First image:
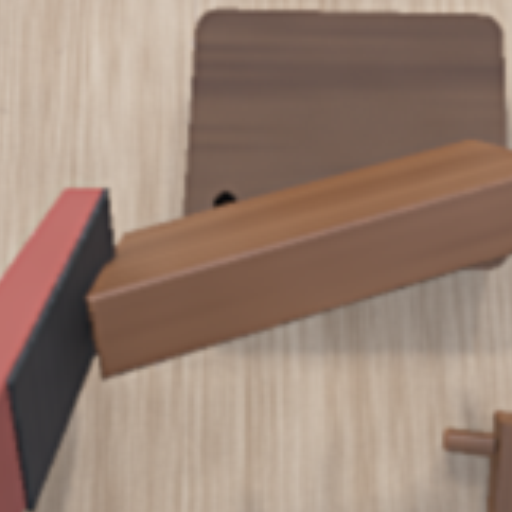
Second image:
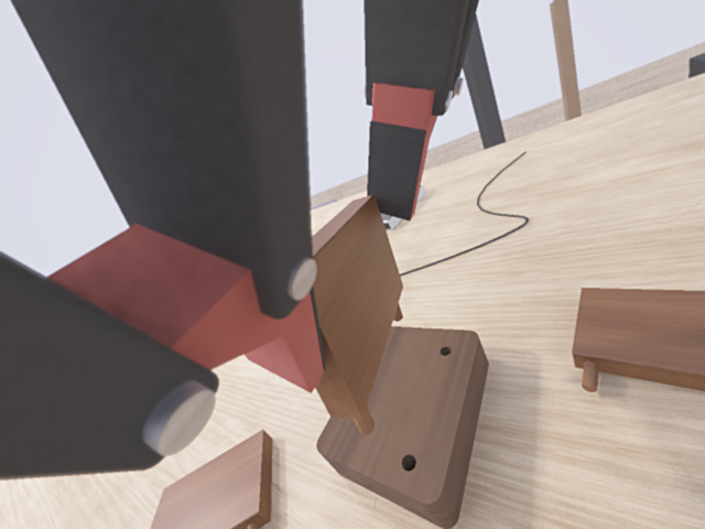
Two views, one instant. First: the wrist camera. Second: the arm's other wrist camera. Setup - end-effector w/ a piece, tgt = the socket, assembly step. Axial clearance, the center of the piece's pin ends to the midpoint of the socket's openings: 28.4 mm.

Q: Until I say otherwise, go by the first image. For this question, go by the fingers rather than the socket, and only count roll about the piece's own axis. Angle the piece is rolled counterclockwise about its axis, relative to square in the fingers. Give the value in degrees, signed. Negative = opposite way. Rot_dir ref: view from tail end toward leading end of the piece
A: +13

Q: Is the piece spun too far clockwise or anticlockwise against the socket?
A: anticlockwise

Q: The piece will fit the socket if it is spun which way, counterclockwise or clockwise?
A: clockwise

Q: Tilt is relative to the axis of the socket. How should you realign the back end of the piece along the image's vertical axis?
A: Tilt it up

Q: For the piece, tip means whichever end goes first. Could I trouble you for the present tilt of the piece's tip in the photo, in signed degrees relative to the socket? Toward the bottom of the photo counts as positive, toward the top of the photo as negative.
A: -4°

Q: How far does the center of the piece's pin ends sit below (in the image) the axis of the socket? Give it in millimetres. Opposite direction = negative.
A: -3
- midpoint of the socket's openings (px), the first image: (337, 205)
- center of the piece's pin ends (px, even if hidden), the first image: (303, 200)
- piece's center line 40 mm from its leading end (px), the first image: (338, 249)
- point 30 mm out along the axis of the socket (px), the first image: (341, 220)
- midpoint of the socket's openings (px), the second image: (429, 399)
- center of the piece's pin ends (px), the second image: (386, 362)
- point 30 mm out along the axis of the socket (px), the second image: (399, 344)
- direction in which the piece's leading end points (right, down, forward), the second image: [0.33, 0.87, 0.36]
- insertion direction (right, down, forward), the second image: [0.44, 0.80, 0.40]
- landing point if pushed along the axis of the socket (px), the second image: (416, 413)
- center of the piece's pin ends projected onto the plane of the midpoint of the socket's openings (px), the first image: (305, 189)
